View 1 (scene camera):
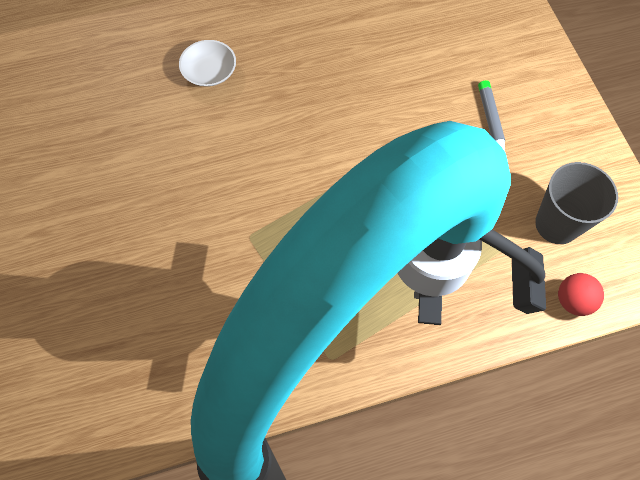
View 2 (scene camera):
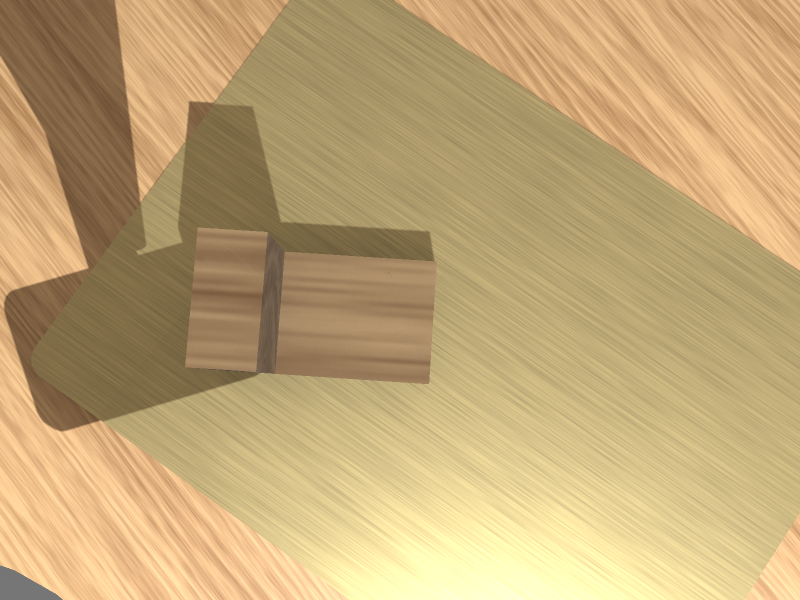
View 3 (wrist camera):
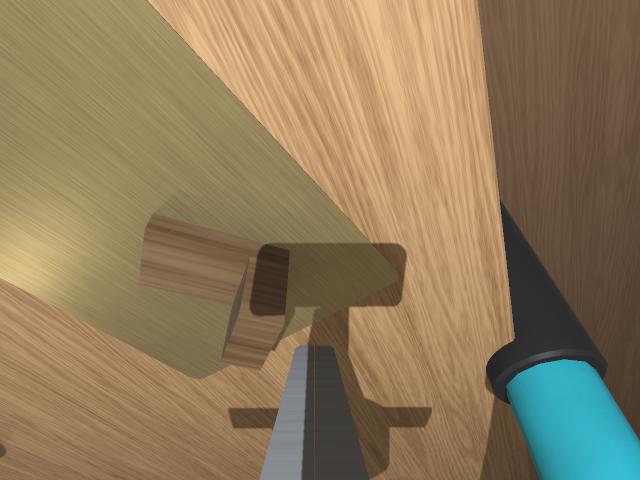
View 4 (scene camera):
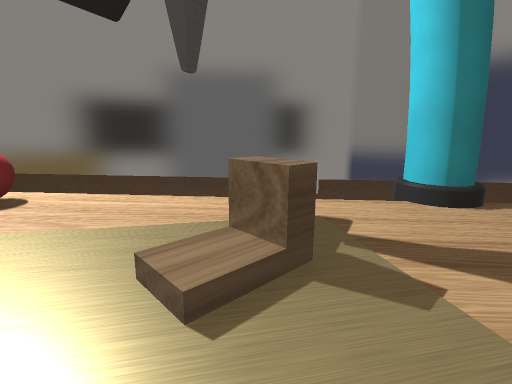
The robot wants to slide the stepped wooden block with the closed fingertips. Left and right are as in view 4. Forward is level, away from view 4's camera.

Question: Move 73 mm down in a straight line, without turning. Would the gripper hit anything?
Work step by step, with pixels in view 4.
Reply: Path of the gripper's tip: (188, 72) to (192, 166)
Height above the table: 119 mm to 46 mm
Nothing is in the way.
Answer: No.
